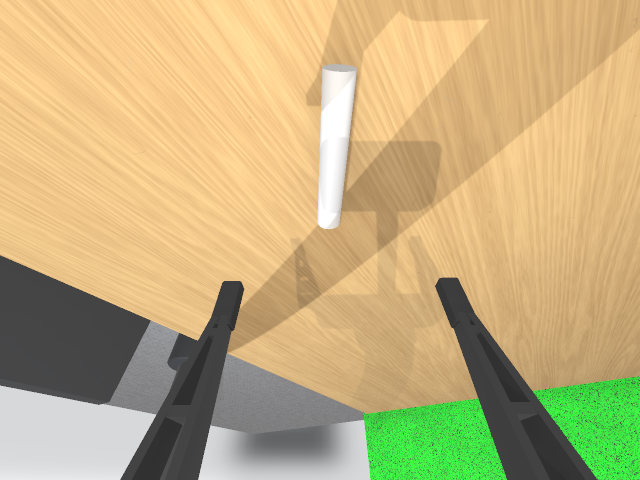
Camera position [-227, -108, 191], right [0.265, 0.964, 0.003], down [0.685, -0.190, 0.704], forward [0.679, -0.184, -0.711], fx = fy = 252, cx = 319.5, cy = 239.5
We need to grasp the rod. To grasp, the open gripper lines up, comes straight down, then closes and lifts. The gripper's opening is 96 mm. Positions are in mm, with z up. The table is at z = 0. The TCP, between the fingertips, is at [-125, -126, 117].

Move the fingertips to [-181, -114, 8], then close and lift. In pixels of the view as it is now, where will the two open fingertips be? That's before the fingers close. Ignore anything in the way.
[255, 92] and [404, 89]

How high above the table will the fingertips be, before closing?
8 mm

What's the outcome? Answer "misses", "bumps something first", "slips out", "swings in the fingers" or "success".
success

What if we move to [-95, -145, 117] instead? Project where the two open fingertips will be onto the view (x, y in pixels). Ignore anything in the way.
[238, 318] and [400, 315]

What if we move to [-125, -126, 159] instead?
[219, 376] and [473, 373]

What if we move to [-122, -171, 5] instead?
[224, 186] and [337, 183]
